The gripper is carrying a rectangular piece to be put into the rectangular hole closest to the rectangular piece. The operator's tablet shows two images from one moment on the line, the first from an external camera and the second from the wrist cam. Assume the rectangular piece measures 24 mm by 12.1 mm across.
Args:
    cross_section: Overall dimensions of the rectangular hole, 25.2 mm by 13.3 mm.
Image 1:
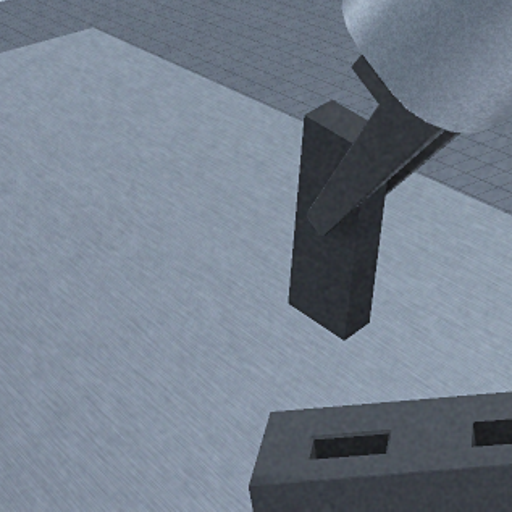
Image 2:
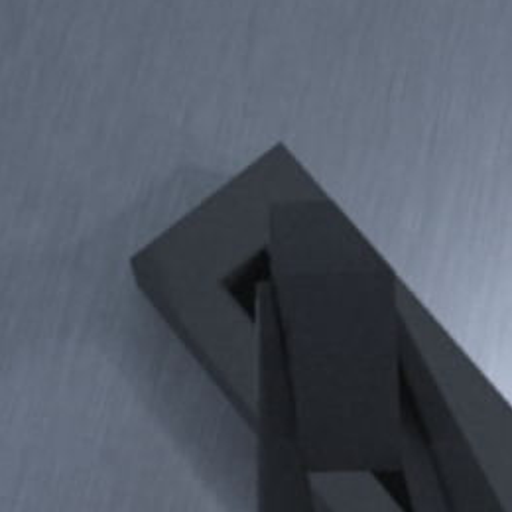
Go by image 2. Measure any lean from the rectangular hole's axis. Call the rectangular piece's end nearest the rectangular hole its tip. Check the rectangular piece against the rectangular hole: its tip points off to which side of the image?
Right

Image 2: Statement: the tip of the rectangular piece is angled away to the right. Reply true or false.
true

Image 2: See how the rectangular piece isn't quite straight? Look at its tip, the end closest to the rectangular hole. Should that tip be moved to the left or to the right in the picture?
Left

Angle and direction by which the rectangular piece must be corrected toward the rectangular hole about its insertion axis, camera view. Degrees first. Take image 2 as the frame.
35.9° counterclockwise

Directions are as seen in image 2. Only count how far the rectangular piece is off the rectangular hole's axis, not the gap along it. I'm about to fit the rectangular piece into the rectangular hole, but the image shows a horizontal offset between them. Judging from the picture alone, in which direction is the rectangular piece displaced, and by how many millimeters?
Right, 1 mm.

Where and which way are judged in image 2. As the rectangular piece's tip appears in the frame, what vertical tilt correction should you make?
Tip tilted down

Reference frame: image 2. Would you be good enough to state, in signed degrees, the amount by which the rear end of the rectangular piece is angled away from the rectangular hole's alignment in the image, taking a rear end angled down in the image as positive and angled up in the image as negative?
+20.7°
